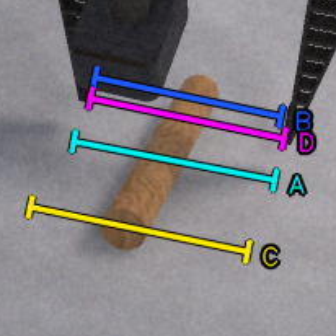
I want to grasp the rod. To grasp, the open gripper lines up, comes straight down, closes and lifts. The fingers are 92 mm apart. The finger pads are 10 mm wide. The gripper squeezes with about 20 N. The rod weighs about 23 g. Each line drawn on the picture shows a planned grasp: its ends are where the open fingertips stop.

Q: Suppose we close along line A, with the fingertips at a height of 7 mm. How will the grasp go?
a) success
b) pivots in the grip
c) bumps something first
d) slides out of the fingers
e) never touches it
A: a
